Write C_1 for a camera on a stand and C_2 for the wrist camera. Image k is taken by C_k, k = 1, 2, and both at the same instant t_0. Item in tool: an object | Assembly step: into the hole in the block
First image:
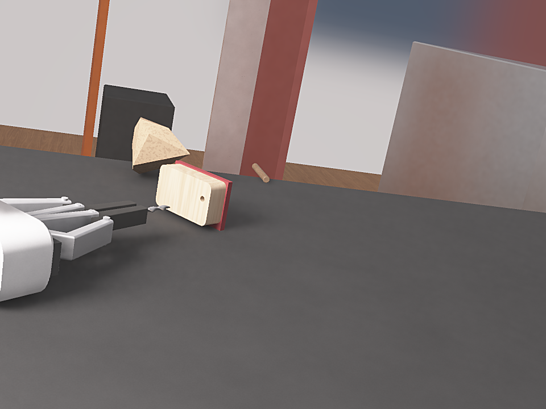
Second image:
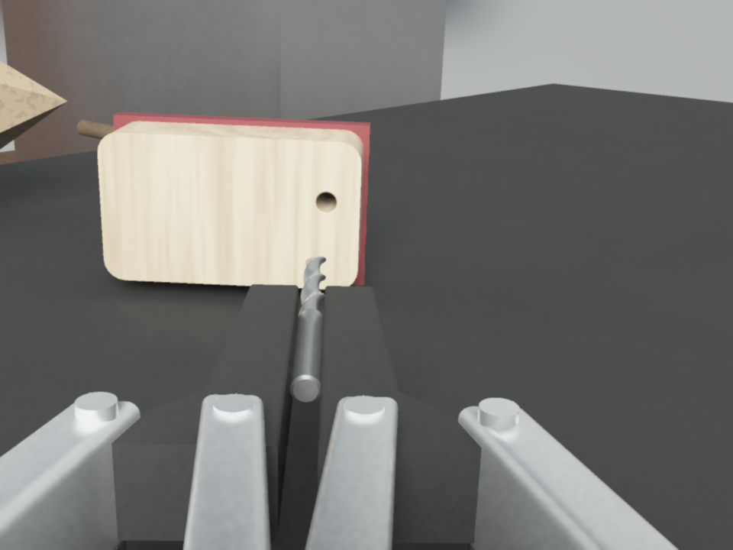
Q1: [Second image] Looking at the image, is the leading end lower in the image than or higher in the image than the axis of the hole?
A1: lower

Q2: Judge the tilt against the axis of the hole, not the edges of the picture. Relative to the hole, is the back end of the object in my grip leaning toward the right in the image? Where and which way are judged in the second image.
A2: Yes

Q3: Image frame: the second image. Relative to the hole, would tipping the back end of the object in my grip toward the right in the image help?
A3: No

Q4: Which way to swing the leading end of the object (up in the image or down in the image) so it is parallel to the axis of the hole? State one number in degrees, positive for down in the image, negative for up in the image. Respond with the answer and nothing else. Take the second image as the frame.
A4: 0

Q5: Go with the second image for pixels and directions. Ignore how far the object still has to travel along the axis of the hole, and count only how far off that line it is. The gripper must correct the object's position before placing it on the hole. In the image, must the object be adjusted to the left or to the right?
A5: To the left

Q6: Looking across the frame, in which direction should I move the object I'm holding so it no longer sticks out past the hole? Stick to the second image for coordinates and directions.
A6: To the left.

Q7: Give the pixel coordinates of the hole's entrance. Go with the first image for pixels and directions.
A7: [202, 199]

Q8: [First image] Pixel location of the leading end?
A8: [168, 207]

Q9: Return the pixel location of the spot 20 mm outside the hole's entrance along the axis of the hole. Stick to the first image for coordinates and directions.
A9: [184, 201]

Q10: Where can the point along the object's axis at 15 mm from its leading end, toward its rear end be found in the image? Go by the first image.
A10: [154, 209]

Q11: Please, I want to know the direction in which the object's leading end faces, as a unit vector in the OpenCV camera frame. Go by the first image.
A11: [0.59, -0.11, 0.80]

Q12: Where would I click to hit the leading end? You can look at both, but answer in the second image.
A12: [315, 260]

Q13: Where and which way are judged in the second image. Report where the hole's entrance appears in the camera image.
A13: [326, 202]

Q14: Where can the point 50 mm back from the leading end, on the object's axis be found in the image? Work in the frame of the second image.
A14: [307, 362]

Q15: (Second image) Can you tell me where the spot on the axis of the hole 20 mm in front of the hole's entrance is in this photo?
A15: [319, 224]

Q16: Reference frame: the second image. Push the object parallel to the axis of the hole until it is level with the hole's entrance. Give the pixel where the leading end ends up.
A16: [329, 214]

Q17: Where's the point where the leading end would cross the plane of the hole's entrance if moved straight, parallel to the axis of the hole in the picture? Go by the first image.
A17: [202, 202]
